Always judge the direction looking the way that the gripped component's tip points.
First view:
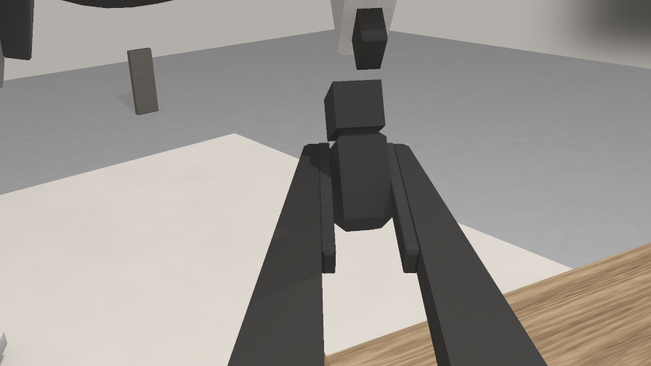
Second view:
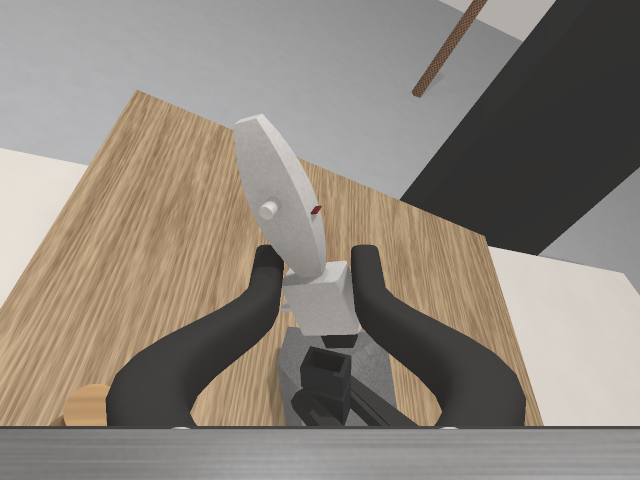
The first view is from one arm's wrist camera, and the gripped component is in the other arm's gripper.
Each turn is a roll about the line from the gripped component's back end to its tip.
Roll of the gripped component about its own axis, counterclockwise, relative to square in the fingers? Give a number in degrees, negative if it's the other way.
-21
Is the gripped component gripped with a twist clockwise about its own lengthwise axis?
yes
